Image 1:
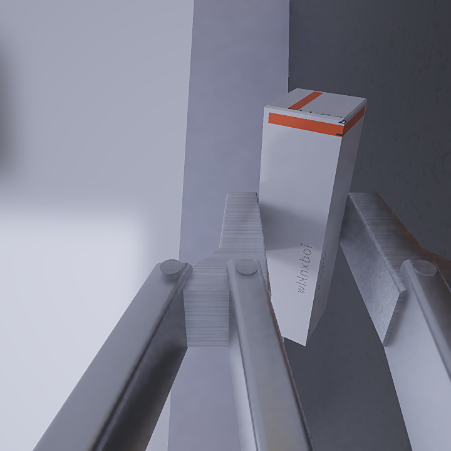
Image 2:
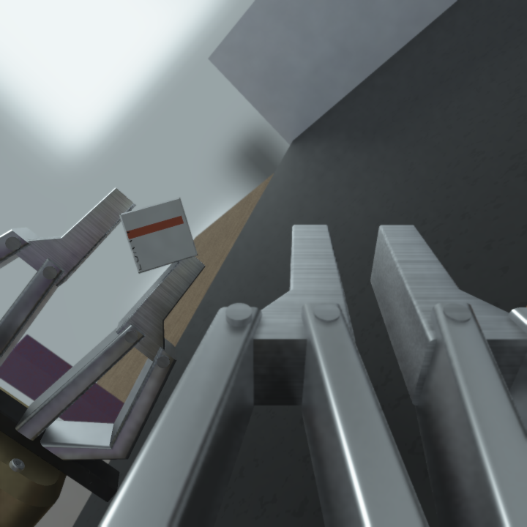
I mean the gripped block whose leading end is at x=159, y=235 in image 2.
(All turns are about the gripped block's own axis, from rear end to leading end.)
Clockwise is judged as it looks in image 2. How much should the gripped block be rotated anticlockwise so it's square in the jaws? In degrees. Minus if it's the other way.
+31
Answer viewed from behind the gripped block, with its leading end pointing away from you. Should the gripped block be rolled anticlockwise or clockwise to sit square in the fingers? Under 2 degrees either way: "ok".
clockwise
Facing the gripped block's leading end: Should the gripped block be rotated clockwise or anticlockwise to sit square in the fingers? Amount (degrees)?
31 degrees anticlockwise
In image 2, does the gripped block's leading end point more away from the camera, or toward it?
toward
